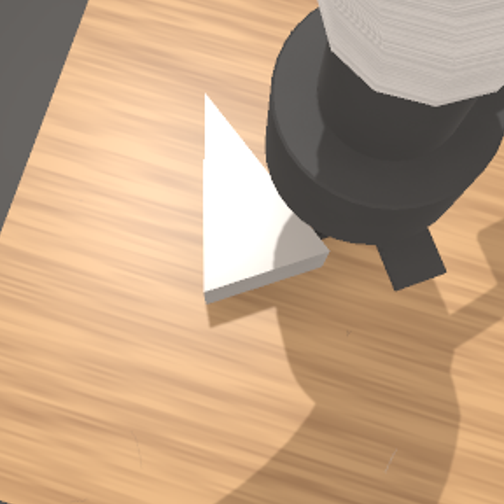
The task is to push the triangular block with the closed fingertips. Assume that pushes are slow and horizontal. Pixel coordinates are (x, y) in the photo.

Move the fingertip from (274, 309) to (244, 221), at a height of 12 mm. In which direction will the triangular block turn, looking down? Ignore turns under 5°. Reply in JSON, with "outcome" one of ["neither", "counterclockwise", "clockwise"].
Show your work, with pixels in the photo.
In the photo, it goes mostly up.
The center of mass is at (244, 219).
The push's line passes through the center of mass.
Pushing up, through the center of mass, slides it with almost no turn.
Answer: {"outcome": "neither"}
